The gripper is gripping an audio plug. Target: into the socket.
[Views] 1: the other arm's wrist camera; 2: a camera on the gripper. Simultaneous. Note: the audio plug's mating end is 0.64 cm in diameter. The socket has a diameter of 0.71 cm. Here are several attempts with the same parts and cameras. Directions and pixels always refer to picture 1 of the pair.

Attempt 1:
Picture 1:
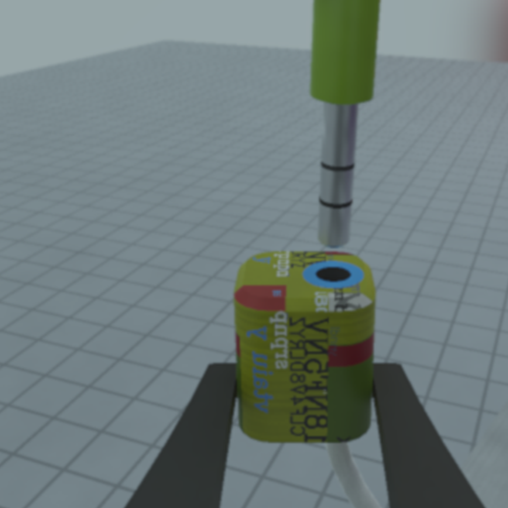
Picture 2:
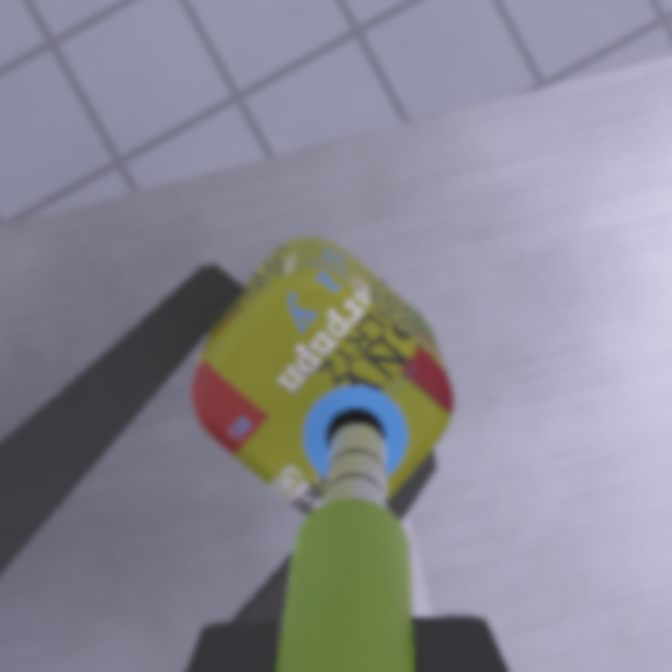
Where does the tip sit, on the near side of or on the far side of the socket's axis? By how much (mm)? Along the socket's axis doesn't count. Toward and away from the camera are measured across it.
0.3 mm to the far side

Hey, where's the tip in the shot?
(333, 242)

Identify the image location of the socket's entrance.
(333, 274)

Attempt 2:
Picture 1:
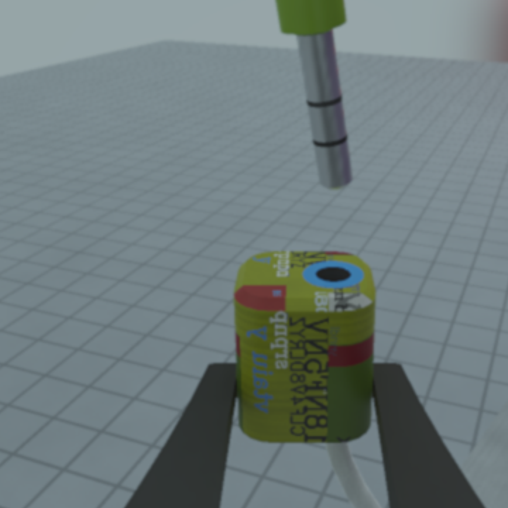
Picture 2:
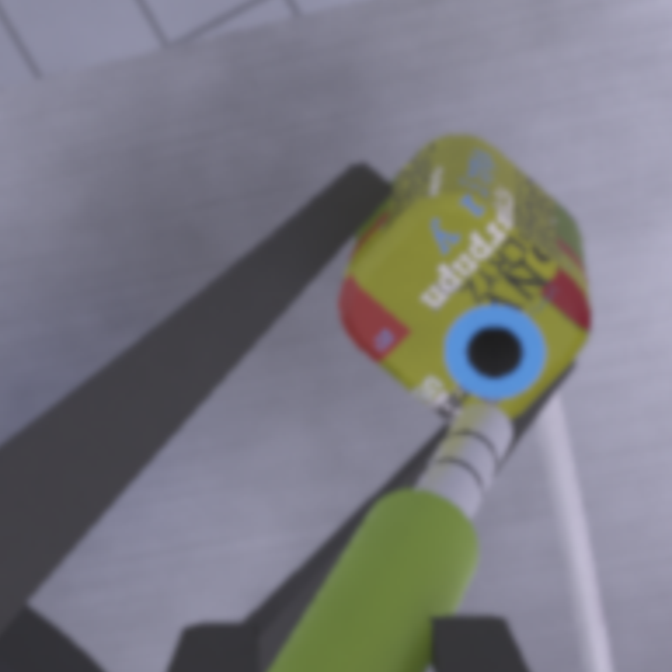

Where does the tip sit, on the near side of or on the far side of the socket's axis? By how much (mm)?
1.7 mm to the near side

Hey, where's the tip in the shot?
(336, 184)

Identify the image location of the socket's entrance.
(333, 274)

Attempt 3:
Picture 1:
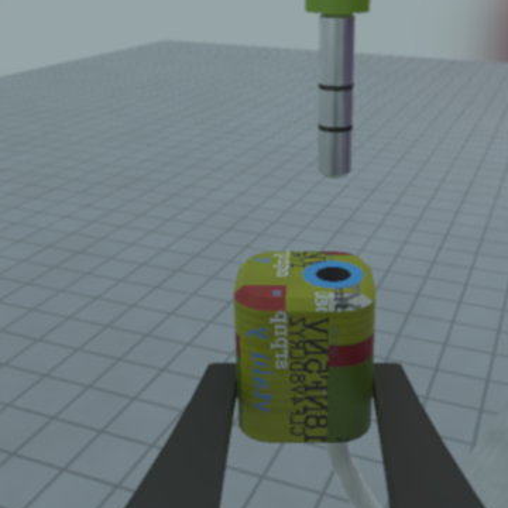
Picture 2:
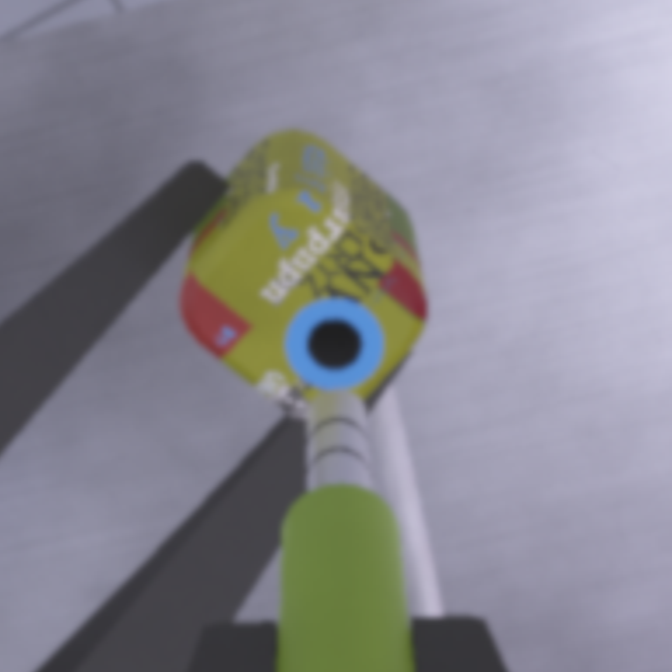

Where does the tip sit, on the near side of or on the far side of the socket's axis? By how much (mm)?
0.0 mm

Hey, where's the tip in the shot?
(334, 174)

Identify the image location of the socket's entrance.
(333, 274)

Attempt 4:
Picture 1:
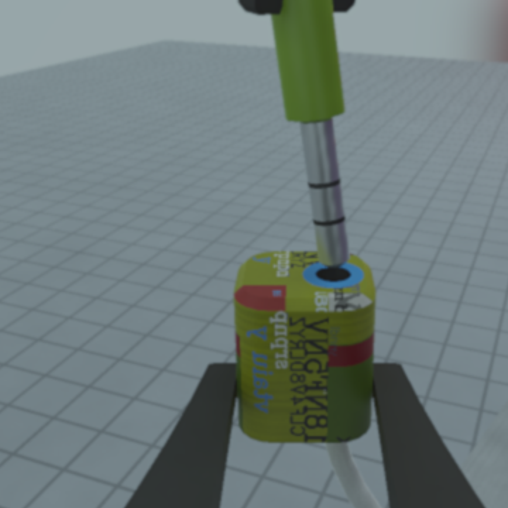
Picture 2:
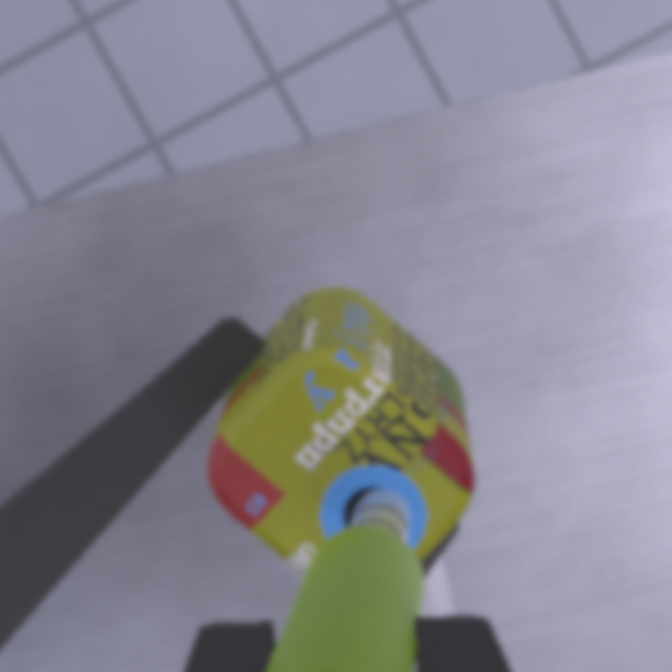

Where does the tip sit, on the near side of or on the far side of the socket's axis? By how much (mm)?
1.4 mm to the far side

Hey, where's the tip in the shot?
(335, 263)

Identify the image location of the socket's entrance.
(333, 274)
